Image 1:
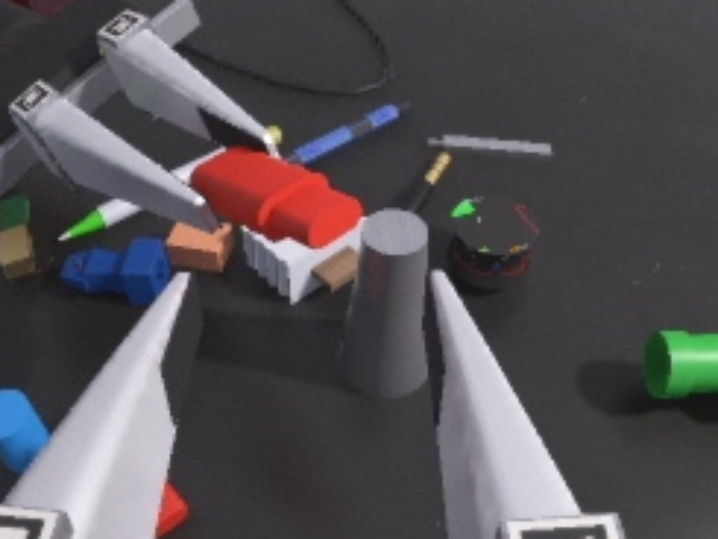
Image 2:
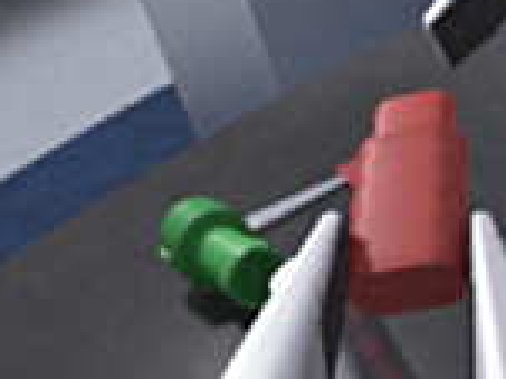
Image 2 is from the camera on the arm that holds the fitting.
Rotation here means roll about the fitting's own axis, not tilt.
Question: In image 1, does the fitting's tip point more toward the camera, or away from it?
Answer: toward

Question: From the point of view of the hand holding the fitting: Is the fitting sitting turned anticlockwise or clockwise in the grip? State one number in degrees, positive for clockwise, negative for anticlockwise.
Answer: -15

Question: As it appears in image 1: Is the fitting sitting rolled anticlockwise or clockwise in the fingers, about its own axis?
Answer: clockwise
